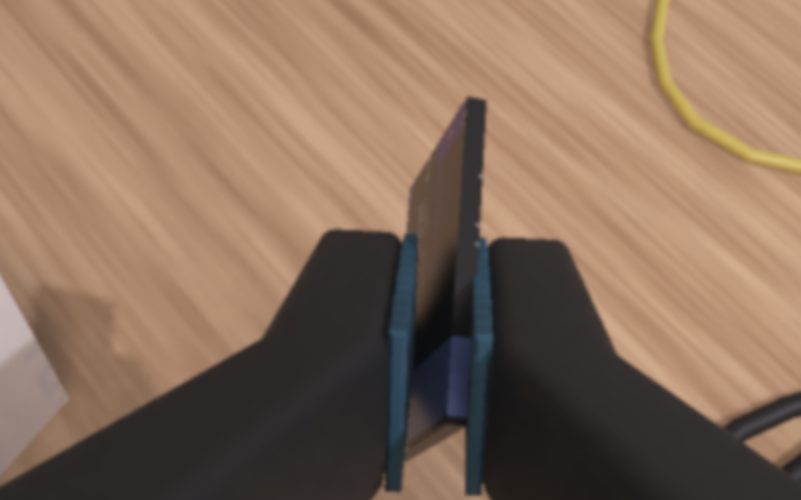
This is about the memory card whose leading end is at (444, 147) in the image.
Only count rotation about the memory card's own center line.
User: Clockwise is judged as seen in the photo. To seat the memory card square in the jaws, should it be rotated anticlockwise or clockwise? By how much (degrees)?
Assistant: Anticlockwise, 14°
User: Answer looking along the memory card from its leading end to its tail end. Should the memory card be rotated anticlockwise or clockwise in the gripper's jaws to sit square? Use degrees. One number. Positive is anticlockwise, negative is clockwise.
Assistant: -14
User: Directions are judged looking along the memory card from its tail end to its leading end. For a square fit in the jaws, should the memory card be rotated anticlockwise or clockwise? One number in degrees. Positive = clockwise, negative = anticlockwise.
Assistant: -14
